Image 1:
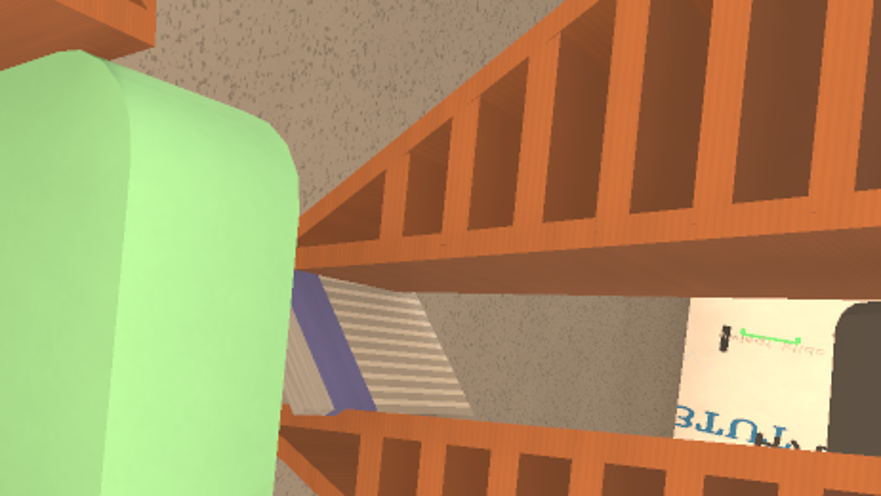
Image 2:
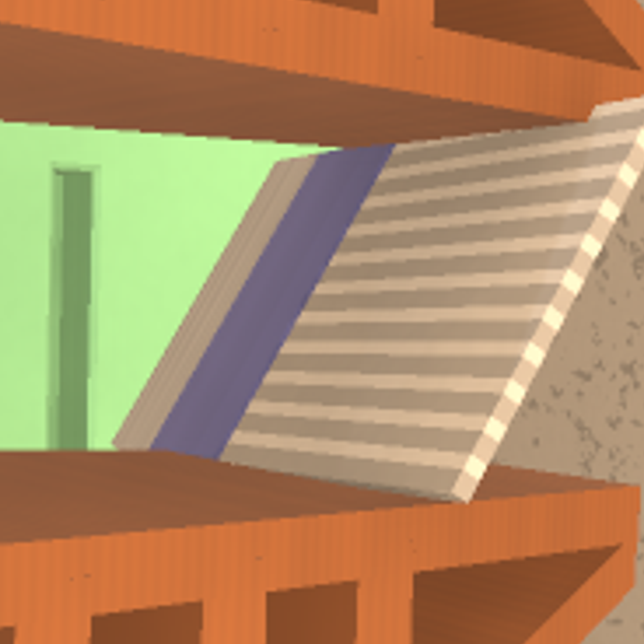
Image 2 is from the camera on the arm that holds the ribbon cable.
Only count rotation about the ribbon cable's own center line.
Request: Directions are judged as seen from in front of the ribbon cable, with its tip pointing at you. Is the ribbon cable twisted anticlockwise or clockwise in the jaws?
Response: Anticlockwise
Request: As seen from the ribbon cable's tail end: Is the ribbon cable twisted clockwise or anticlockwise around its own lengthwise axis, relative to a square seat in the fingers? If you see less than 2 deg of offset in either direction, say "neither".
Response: Clockwise
